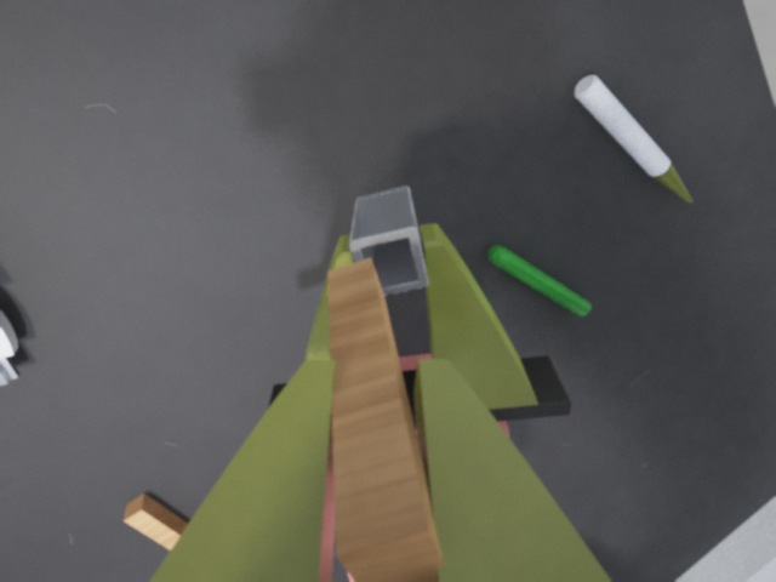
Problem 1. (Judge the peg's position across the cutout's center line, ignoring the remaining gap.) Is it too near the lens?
No
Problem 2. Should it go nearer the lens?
Yes
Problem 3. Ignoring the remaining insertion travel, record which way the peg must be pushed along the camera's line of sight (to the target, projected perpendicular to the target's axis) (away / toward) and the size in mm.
Toward, 1.6 mm
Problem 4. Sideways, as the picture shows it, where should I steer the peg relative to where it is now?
Further right
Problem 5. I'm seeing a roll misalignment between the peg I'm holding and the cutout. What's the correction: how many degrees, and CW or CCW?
3° CW
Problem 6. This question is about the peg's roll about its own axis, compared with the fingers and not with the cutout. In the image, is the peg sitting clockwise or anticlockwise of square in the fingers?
anticlockwise
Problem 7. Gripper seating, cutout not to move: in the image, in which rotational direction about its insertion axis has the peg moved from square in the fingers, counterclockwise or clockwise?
Counterclockwise
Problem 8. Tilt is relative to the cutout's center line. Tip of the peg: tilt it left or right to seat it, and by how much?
Right by 7°
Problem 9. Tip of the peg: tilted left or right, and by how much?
Left by 7°
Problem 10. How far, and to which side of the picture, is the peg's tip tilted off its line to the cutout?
7° to the left
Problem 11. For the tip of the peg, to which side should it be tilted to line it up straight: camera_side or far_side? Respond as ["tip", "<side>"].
["tip", "far_side"]
